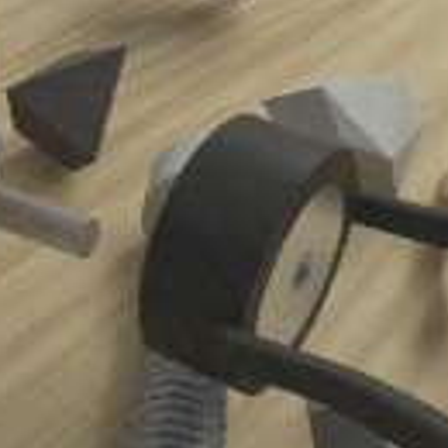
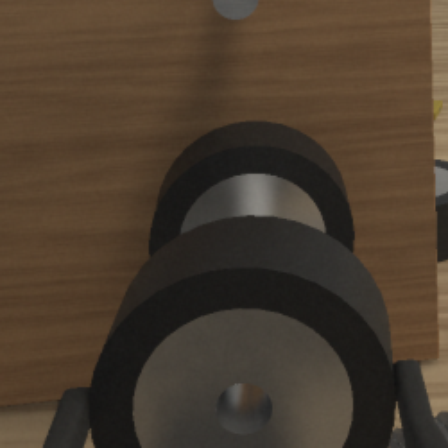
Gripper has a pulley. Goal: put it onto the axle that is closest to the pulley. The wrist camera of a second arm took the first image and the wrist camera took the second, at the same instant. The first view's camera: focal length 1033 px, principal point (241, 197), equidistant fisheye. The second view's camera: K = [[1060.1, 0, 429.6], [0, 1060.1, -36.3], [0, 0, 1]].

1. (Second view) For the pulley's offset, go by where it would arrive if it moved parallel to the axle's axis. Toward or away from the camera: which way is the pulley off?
Toward the camera
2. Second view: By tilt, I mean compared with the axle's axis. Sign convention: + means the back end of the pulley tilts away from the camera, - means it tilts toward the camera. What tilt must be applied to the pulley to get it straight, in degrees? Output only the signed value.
-1.8
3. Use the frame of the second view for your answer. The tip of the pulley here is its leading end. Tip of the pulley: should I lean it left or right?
Left.
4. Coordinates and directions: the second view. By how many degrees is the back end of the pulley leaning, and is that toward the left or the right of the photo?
4.7°, toward the left.
